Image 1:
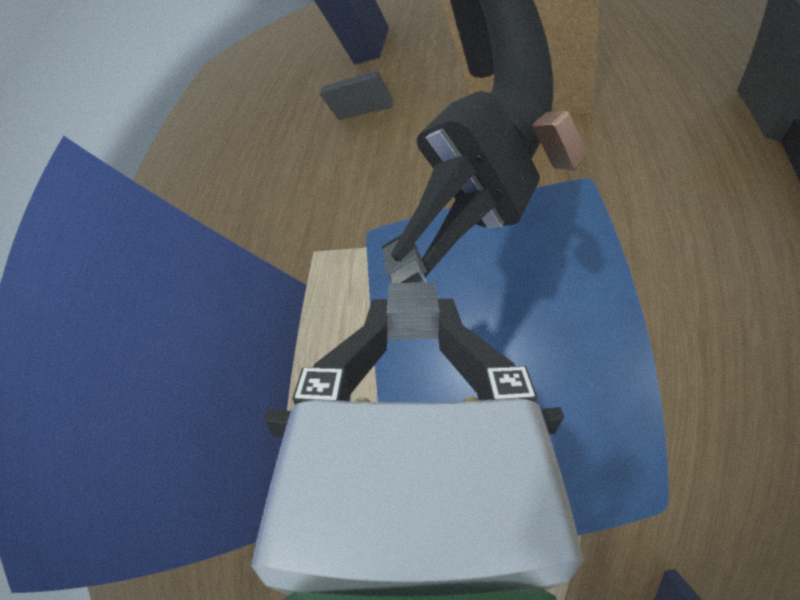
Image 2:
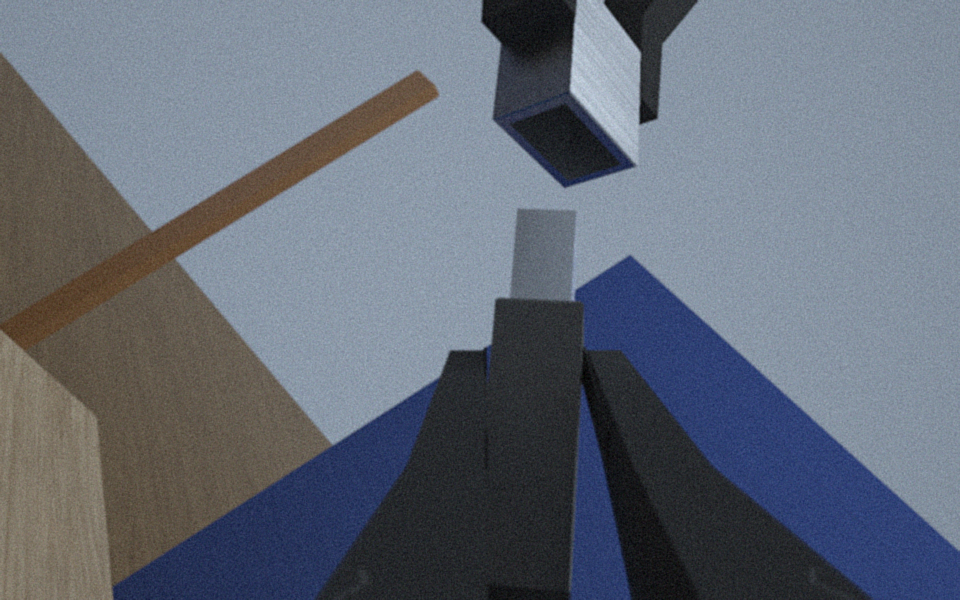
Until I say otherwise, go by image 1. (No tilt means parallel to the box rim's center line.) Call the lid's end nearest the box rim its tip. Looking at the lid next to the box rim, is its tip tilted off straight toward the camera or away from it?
Its tip is tilted off toward the camera.

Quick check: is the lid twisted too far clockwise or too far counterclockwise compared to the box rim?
clockwise

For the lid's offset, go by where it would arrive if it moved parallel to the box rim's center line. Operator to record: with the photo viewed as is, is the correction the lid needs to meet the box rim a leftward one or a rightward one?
Rightward

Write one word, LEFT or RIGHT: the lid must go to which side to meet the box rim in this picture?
RIGHT

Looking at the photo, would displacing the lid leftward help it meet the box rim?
No

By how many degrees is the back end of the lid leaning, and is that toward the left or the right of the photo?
7°, toward the left.

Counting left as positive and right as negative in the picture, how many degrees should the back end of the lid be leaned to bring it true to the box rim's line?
-7°

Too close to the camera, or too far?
Too close.

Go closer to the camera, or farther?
Farther.
